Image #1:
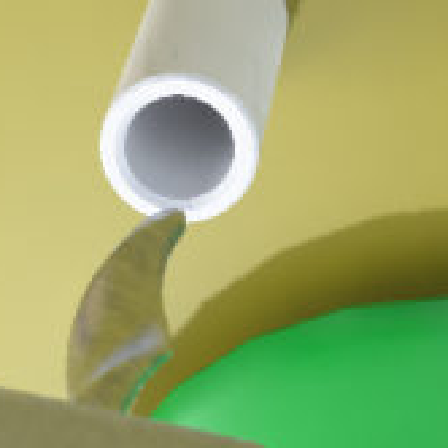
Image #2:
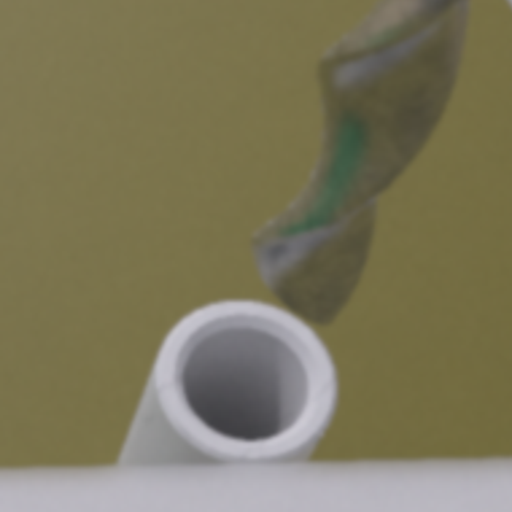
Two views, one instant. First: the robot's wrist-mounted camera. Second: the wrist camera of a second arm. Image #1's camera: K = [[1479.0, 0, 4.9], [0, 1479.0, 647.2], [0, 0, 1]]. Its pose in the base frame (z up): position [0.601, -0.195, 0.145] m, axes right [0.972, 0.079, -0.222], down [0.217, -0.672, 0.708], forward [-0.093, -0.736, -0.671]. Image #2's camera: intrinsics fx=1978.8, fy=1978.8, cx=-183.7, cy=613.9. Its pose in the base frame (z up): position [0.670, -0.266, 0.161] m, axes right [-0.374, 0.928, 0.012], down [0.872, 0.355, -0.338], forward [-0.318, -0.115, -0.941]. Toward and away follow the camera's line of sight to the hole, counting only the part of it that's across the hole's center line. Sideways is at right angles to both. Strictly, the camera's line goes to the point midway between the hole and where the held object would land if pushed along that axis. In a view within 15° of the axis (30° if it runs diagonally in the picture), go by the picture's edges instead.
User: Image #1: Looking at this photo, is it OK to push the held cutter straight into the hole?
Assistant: Yes. It's lined up and straight, so push it straight in.
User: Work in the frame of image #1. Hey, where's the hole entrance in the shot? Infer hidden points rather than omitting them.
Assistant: [177, 152]
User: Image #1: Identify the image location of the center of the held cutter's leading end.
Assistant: [150, 241]
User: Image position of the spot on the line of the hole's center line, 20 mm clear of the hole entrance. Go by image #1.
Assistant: [140, 277]
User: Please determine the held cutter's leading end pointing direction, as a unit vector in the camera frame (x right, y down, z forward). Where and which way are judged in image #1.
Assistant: [0.22, -0.72, 0.66]
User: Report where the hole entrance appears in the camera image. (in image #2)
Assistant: [247, 379]
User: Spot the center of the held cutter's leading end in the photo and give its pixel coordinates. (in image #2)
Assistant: [294, 282]
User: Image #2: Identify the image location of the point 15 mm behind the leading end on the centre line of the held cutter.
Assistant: [347, 161]
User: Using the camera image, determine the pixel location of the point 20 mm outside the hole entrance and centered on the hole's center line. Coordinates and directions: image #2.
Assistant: [313, 243]
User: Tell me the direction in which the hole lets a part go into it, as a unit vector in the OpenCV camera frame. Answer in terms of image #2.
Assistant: [-0.01, 0.34, 0.94]
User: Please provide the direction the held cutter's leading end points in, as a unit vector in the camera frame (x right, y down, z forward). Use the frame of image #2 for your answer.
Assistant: [0.01, 0.34, 0.94]
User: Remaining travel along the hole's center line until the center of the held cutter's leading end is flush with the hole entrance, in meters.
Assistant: 0.0147 m
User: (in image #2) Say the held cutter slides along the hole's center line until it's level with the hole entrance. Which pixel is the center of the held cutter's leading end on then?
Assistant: [248, 378]
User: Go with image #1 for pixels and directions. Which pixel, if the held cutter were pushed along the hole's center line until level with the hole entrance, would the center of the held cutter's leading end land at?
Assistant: [177, 152]
